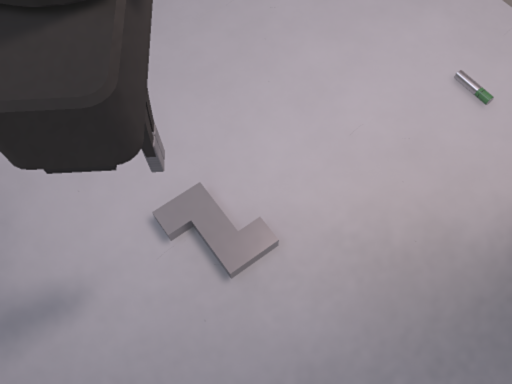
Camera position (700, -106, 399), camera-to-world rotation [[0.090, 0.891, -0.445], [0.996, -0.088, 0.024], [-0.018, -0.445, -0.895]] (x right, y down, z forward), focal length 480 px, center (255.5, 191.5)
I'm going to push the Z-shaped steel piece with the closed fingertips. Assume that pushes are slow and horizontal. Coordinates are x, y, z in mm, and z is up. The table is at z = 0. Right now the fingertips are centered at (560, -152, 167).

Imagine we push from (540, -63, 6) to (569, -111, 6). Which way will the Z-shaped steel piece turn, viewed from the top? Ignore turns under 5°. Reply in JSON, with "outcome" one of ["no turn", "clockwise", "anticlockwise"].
{"outcome": "clockwise"}
